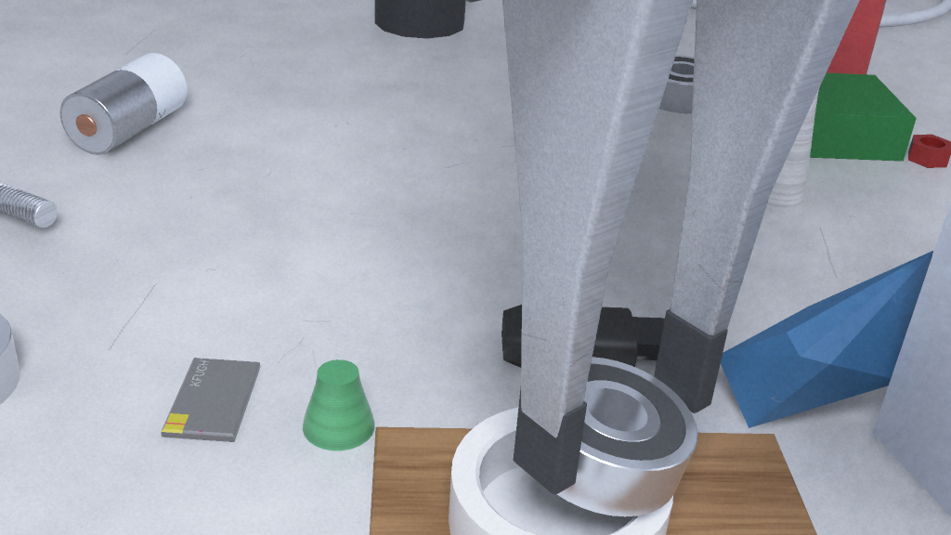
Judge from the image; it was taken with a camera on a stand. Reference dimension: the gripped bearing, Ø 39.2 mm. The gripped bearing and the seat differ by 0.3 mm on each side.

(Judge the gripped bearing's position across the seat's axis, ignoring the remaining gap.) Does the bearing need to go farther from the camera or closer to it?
Closer to the camera, by 3.3 mm.
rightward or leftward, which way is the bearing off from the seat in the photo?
rightward
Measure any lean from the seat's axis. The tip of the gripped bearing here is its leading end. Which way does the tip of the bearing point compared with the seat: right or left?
Left
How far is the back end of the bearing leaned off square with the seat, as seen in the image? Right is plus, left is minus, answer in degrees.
10°
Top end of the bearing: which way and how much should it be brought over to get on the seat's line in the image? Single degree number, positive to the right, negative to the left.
-10°
